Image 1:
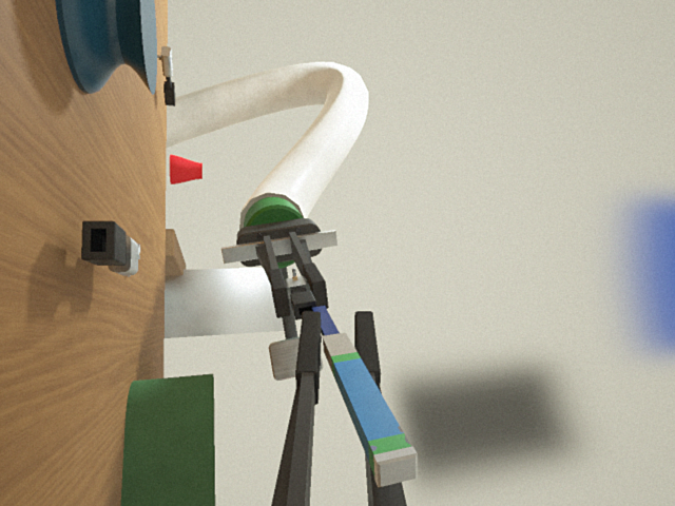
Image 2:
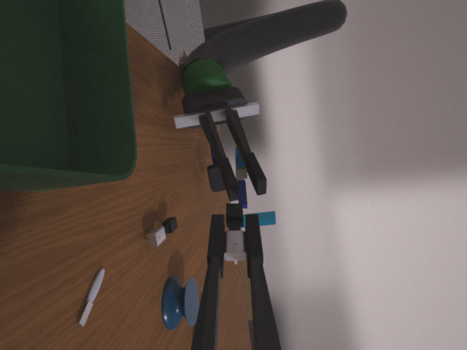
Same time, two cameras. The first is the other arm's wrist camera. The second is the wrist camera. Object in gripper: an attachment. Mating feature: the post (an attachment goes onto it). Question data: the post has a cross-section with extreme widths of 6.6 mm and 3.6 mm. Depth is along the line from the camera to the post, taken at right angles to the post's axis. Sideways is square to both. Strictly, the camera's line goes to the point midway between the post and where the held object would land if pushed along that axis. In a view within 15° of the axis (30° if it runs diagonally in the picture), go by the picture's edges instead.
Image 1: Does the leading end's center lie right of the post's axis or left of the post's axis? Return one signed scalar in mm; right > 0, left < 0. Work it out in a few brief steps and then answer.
Leading end at (305, 310), post at (318, 310)
Gap along the axis ≈ 1.8 mm
Pushed straight on, it lands at (306, 311)
Its miss has a component of 12.2 px left
Scale that way ≈ 1.97 px/mm
Offset = 12.2 / 1.97 = 6.2 mm
So: -6.2
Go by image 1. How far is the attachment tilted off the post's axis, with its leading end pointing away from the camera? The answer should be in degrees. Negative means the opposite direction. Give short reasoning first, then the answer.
Leading end at (305, 310)
50 mm back along its center line: (295, 282)
If it were straight, that would be at (294, 282)
The difference has a component of 1.2 px away from the camera
At about 1.5 px/mm, that's 1.2 / 1.5 = 0.8 mm
Its tail end leans asin(0.8 / 50) = 1° that way, so its leading end points toward the camera
So: -1
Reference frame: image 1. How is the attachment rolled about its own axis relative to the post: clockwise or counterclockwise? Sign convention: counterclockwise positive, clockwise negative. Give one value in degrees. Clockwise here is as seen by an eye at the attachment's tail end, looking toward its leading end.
-3
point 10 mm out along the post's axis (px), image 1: (315, 303)
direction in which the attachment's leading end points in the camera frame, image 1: [0.21, 0.21, -0.95]
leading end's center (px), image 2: (234, 208)
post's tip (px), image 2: (243, 206)
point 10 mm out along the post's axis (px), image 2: (243, 214)
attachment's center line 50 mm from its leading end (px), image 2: (235, 255)
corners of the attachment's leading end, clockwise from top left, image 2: (226, 203), (242, 203), (242, 213), (226, 213)
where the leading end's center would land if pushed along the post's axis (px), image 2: (234, 206)
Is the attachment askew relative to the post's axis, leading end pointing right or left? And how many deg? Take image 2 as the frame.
left, 1 degree
